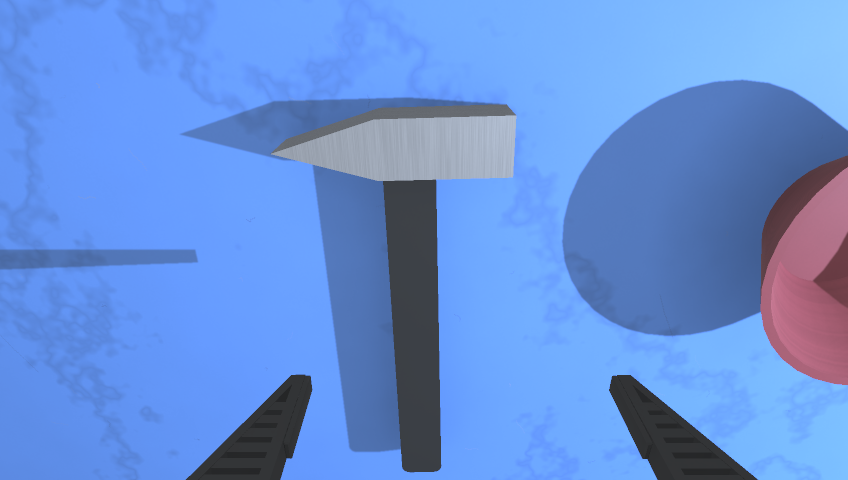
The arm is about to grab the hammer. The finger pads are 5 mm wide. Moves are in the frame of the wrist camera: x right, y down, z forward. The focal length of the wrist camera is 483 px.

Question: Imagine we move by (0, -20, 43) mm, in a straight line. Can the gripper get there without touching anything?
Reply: Yes.

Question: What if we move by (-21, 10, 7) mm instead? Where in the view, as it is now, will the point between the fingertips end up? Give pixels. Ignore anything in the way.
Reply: (386, 408)

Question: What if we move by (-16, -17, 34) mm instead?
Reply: (405, 301)
